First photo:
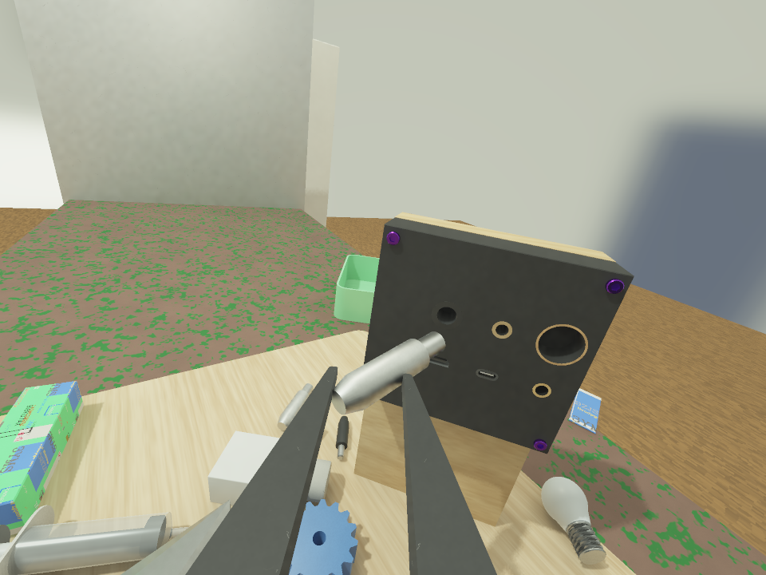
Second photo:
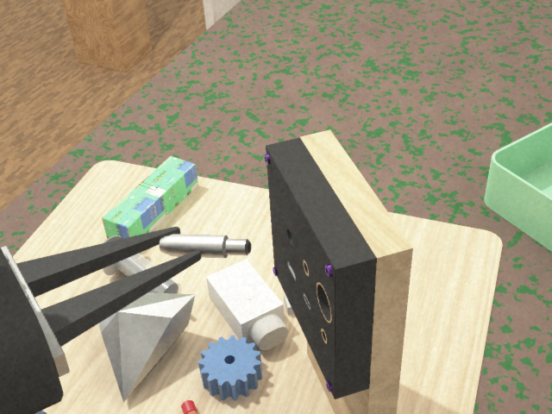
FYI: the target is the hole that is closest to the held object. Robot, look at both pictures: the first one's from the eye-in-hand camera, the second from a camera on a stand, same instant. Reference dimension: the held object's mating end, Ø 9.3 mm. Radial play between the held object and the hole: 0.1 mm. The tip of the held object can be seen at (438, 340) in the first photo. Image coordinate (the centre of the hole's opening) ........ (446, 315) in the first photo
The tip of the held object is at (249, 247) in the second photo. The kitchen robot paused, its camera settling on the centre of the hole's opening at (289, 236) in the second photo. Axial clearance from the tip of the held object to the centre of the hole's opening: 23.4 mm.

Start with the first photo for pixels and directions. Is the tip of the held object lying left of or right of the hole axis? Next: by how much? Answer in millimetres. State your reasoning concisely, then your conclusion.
Tip at (438, 340), hole at (446, 315)
Gap along the axis ≈ 23.4 mm
Pushed straight in, it lands at (444, 316)
Its miss has a component of 2.2 px left
Scale that way ≈ 2.08 px/mm
Offset = 2.2 / 2.08 = 1.1 mm
=> left, 1.1 mm

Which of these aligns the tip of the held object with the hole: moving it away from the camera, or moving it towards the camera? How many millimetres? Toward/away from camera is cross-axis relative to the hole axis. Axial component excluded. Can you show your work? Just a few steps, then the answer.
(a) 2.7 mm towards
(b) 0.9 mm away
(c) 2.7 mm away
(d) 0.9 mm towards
The first photo: tip at (438, 340), hole at (446, 315)
The second photo: tip at (249, 247), hole at (289, 236)
Let g be the gap along the axis, d the offset away from the first photo's camera, and s the offset to the right in the first photo
s ≈ -1.1 mm
In the first photo it looks 11.0 mm out along the axis: 0.44 g + 0.9 d + 0.01 s = 11.0
In the second photo it looks 23.1 mm out along the axis: 0.98 g + 0.15 d - 0.16 s = 23.1
Solving: g = 23.3 mm, d = 0.9 mm
=> d

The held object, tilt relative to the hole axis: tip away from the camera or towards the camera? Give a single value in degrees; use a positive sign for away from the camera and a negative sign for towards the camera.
-7

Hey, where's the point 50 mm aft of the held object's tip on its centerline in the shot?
(344, 398)

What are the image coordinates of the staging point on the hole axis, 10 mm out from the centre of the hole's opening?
(444, 325)

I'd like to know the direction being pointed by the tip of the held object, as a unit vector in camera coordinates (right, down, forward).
[0.73, -0.28, 0.63]

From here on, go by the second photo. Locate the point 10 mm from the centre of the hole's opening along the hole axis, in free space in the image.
(272, 241)

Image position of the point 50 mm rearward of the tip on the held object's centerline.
(166, 245)

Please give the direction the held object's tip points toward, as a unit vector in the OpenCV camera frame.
[0.97, 0.01, -0.26]

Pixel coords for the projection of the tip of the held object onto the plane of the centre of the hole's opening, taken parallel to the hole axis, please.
(289, 236)

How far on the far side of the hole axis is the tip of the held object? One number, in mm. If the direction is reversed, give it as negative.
+1.4

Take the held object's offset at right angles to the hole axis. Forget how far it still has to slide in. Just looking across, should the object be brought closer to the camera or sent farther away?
closer

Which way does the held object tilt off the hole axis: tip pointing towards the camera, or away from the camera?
towards

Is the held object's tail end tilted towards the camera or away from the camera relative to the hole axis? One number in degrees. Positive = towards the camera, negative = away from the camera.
-27
